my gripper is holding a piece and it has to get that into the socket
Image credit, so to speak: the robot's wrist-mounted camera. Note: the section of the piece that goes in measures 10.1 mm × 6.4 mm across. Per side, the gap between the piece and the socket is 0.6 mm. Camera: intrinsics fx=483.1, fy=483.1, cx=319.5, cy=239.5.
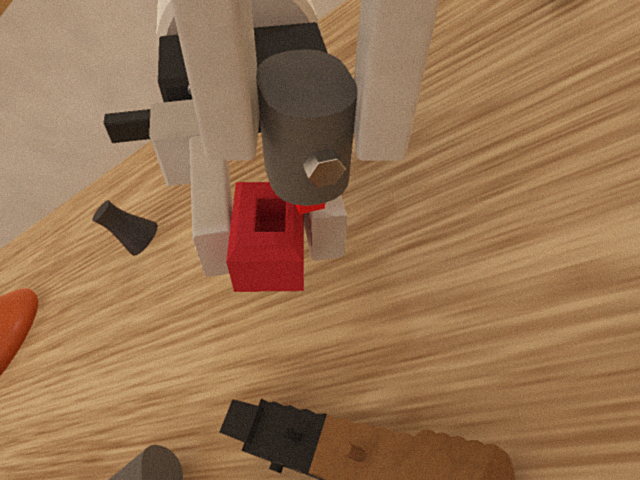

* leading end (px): (306, 197)
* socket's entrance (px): (270, 213)
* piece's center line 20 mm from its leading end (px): (306, 134)
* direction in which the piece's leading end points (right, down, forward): [-0.02, 0.61, 0.79]
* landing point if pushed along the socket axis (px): (306, 209)
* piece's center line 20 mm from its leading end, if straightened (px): (304, 134)
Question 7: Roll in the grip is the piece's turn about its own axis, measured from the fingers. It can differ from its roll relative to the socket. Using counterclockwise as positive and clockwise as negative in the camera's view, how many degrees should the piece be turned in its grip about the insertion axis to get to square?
-17°
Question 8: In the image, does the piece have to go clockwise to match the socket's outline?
Yes.
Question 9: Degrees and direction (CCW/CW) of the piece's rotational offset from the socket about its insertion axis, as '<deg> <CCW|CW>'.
17 CCW
